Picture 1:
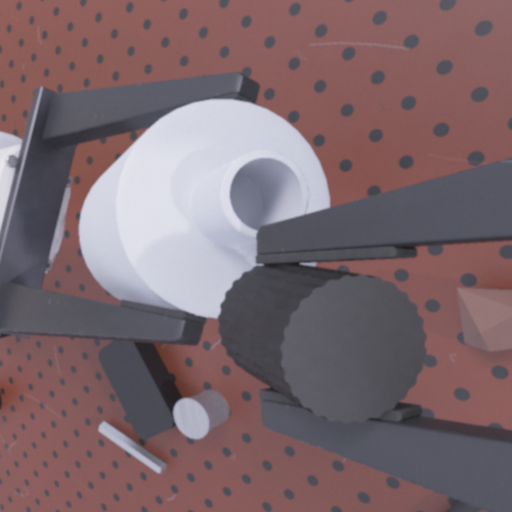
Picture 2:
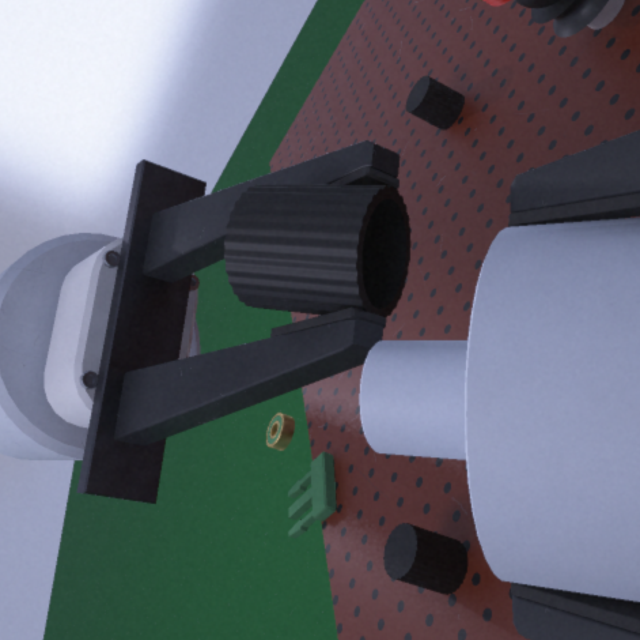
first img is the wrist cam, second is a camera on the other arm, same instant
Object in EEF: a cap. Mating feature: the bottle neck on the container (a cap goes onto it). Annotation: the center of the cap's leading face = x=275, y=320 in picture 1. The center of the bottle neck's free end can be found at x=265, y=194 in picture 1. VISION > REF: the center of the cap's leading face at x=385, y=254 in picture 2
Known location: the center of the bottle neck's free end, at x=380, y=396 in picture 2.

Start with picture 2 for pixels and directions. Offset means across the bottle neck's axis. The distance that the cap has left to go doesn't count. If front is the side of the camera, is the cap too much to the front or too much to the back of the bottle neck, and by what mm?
Too much to the back, 7.4 mm.
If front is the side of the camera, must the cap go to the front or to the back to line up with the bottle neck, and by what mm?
To the front, 7.4 mm.
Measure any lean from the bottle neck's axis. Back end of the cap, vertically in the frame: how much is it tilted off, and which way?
7°, up
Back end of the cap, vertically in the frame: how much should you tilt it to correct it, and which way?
7°, down
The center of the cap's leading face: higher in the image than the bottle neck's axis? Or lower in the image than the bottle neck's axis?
Higher
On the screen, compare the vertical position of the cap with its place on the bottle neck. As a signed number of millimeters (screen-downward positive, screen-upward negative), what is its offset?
-23.5 mm
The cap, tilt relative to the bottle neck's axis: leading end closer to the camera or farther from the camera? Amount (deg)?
2° closer
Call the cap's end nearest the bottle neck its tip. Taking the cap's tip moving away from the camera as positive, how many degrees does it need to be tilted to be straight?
2°
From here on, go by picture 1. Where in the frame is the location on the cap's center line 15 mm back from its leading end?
x=317, y=335
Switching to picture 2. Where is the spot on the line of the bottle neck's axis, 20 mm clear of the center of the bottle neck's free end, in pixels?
x=272, y=392
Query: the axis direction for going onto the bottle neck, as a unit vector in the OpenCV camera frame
[0.85, -0.01, -0.53]
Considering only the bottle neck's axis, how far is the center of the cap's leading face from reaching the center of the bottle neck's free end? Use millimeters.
1.7 mm
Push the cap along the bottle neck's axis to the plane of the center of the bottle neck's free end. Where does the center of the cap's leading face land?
x=395, y=253
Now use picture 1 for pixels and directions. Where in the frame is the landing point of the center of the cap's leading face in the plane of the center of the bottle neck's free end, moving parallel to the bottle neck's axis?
x=271, y=319
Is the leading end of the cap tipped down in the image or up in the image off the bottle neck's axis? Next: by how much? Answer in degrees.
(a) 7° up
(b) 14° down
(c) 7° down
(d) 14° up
a
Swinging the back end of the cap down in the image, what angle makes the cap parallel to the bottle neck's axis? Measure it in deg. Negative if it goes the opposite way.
-7
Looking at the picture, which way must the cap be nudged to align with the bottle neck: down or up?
Up
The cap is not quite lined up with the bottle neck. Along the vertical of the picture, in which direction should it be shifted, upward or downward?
Upward
